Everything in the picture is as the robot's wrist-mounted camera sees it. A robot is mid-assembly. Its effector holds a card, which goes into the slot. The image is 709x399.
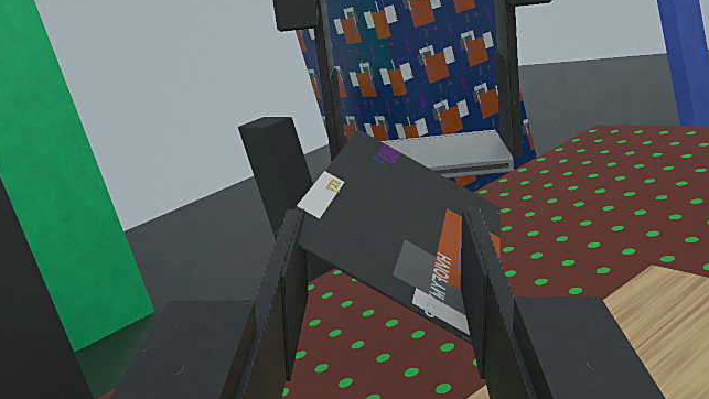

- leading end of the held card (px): (428, 169)
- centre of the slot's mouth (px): (428, 173)
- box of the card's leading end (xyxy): [361, 130, 497, 207]
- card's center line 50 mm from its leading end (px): (408, 228)
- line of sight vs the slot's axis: 19 degrees
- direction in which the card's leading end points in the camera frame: [0.18, -0.27, 0.95]
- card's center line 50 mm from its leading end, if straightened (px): (441, 228)
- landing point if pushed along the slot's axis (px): (427, 164)
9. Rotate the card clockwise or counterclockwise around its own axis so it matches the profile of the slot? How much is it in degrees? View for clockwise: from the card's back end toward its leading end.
counterclockwise, 33 degrees
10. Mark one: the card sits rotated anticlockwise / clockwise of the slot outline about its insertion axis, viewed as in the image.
clockwise
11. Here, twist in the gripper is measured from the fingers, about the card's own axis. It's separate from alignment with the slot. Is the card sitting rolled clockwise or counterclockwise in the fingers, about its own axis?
clockwise
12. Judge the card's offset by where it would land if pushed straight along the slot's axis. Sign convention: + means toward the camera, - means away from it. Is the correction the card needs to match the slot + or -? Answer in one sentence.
The correction is -.
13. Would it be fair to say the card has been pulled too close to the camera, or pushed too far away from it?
pulled
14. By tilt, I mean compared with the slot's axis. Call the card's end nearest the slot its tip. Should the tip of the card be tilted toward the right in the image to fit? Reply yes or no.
no
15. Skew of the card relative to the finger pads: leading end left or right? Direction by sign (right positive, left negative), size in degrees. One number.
10
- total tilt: 10 degrees
